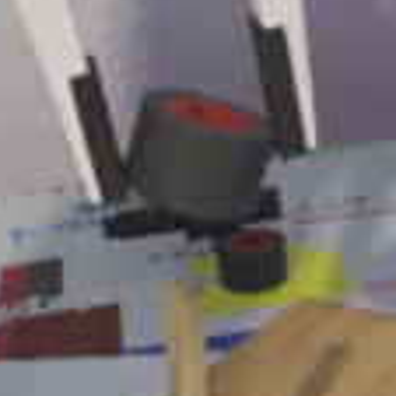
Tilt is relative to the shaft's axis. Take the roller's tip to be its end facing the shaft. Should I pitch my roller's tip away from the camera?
Yes.
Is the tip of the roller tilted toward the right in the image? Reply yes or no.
no
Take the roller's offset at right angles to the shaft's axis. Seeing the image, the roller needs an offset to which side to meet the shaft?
The left
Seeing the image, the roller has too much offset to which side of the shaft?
The right
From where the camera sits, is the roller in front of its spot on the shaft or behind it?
in front
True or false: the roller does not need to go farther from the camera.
False
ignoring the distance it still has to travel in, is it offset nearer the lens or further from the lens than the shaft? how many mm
nearer the lens, 3.1 mm
